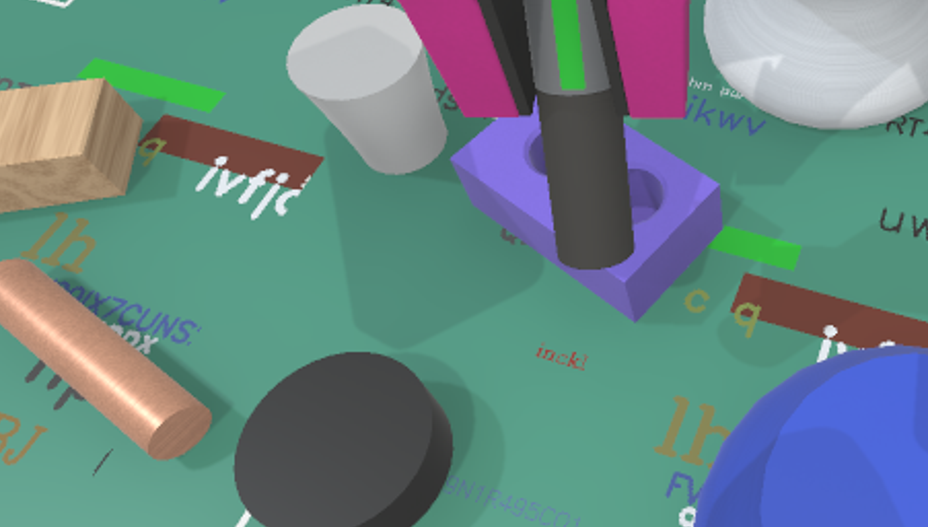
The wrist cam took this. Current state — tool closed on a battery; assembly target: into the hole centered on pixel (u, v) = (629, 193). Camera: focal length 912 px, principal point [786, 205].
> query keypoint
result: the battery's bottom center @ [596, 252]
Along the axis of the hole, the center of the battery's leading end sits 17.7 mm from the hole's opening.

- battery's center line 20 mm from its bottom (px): [585, 154]
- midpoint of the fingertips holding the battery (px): [579, 85]
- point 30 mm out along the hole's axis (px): [609, 104]
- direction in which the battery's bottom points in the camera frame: [0.00, 0.90, 0.44]
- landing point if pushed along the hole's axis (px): [610, 296]

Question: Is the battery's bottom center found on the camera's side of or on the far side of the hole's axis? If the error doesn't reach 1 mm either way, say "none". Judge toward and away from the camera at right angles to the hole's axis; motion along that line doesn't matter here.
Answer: camera's side

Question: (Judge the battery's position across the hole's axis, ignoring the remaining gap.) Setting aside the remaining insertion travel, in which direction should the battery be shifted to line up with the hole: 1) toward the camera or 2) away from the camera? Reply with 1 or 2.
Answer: 2

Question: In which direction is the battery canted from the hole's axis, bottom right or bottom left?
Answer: left

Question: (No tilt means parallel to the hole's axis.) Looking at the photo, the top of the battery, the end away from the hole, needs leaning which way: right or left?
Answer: left

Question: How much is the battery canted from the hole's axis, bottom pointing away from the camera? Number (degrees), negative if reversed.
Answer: -29

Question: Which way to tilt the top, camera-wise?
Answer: Toward the camera.
